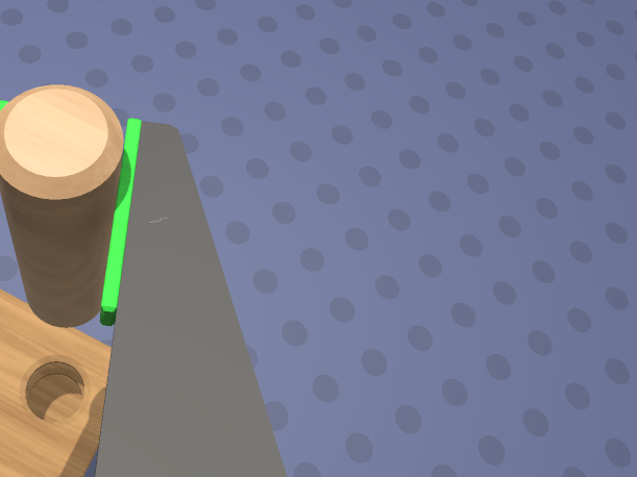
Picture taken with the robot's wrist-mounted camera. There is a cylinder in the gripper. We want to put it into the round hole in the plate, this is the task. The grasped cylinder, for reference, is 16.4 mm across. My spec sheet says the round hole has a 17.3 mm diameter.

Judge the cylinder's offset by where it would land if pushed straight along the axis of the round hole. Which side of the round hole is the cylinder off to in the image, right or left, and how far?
Right, 2 mm
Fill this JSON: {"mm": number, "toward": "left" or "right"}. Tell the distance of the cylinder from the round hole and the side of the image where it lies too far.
{"mm": 2, "toward": "right"}
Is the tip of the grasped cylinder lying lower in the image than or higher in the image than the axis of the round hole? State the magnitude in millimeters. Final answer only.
Higher, 6 mm
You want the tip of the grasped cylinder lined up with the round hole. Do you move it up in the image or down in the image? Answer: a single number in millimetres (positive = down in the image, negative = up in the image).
6
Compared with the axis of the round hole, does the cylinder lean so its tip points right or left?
Right
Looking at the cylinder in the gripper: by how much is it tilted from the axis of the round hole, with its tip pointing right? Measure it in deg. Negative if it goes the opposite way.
2
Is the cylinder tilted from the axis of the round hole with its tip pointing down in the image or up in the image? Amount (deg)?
Up, 1°
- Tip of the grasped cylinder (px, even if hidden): (67, 289)
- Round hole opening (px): (55, 390)
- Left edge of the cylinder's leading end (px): (36, 288)
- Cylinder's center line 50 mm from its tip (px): (59, 176)
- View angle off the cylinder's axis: 18°
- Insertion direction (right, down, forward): [-0.13, 0.47, 0.87]
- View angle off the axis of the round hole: 10°
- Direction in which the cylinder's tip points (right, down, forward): [-0.10, 0.47, 0.88]
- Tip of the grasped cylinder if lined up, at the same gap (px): (53, 316)
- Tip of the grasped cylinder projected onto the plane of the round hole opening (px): (64, 371)
